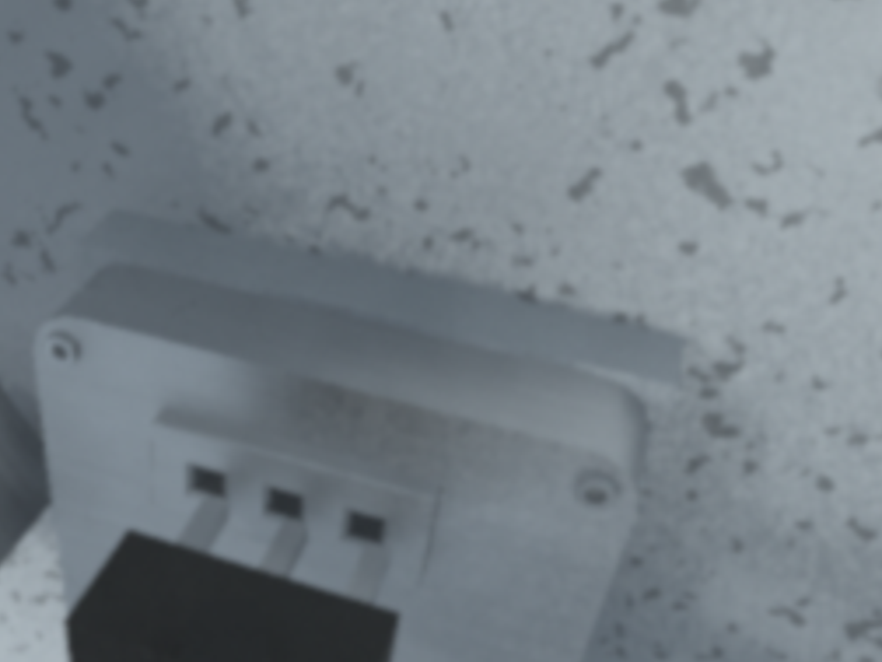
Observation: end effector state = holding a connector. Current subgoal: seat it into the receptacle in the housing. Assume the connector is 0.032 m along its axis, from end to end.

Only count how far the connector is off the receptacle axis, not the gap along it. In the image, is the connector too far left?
No
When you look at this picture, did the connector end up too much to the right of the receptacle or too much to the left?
right
